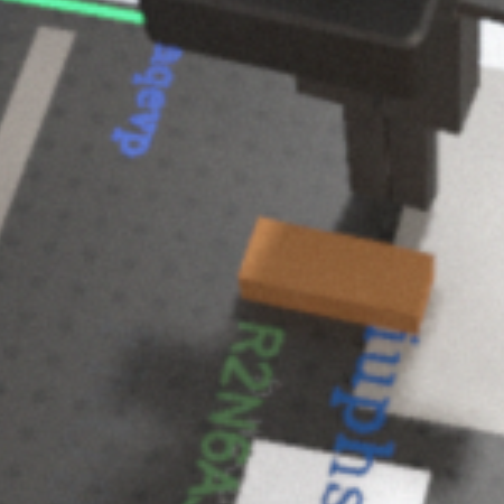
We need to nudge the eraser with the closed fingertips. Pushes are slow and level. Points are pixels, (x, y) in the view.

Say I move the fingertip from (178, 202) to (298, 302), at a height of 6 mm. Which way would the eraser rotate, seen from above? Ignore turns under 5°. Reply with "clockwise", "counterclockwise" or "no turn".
counterclockwise
